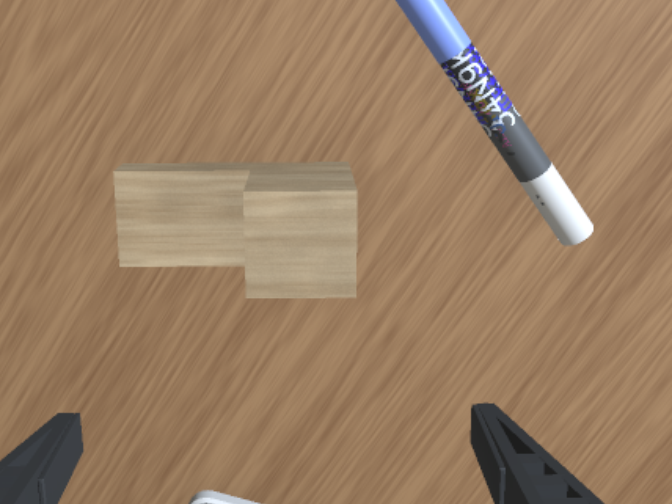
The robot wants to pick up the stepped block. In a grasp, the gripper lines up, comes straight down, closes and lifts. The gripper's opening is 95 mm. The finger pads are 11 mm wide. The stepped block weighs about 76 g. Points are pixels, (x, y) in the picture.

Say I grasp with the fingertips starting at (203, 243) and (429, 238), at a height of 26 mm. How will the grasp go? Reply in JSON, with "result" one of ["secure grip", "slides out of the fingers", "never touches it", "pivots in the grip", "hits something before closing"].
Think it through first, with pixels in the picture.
Way in: clear.
The fingers overlap it by 23 mm from their tips.
Width at the pads: 43 mm
Once gripped, the pads press on it head-on.
Weight: about 76 g
Center of mass: (265, 221), 16 mm horizontally from the middle of where it's gripped
The pads can hold that.
Answer: {"result": "secure grip"}
